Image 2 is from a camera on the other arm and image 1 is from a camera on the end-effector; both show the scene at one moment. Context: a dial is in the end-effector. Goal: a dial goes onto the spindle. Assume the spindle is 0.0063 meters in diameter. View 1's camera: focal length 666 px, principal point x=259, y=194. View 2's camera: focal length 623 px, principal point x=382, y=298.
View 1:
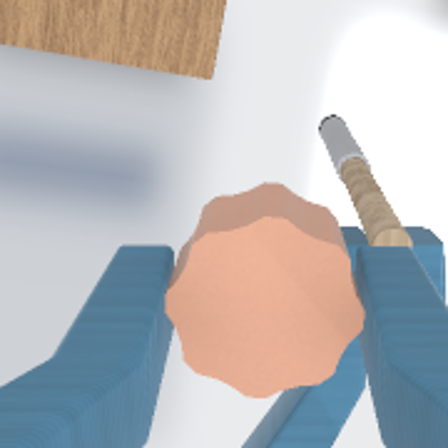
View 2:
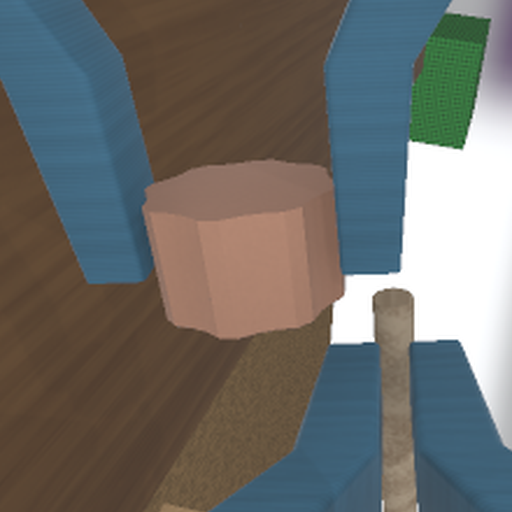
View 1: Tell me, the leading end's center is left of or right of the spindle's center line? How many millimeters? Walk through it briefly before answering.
Leading end at x=265, y=263, spindle at x=392, y=247
Gap along the axis ≈ 2.3 mm
Pushed straight on, it lands at x=265, y=257
Its miss has a component of 126.2 px left
Scale that way ≈ 6.3 px/mm
Offset = 126.2 / 6.3 = 20.0 mm
Answer: 20.0 mm left
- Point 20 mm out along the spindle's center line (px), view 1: x=420, y=303
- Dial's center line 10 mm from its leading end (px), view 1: x=265, y=290
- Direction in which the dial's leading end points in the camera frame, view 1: [0.01, -0.29, 0.96]
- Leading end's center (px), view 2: x=256, y=293
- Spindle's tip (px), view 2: x=392, y=297
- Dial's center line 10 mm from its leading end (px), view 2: x=247, y=230
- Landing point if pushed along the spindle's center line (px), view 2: x=258, y=307
